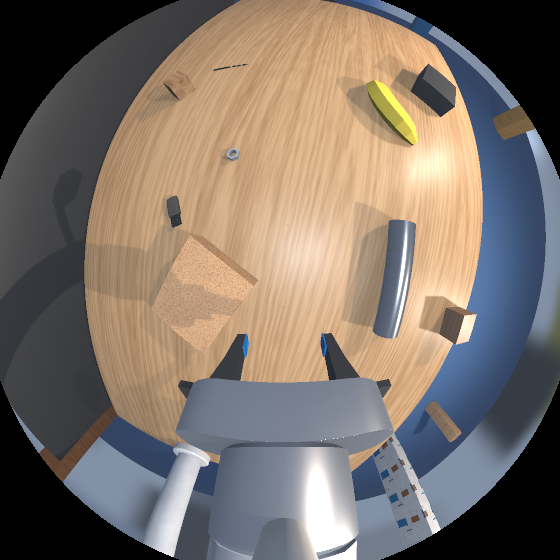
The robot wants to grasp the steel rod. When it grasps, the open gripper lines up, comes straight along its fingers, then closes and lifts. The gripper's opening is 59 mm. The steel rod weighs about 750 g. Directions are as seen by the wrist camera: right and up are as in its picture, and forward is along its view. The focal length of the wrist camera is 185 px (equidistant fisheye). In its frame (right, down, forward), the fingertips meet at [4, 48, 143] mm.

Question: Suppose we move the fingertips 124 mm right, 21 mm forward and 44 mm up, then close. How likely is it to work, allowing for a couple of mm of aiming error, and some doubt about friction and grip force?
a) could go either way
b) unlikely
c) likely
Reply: a

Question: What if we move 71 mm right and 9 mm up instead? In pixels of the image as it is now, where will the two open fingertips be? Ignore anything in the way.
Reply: [335, 327] and [395, 322]

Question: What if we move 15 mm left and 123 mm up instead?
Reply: [232, 193] and [301, 190]

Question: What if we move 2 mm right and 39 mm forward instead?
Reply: [256, 327] and [314, 326]

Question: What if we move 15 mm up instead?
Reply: [247, 321] and [321, 321]

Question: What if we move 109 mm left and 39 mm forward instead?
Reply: [163, 321] and [207, 324]

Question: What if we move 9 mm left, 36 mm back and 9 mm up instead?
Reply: [224, 342] and [320, 343]

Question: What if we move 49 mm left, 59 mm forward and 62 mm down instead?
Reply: [219, 369] and [266, 372]

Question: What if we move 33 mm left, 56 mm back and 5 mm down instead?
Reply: [178, 370] and [279, 380]
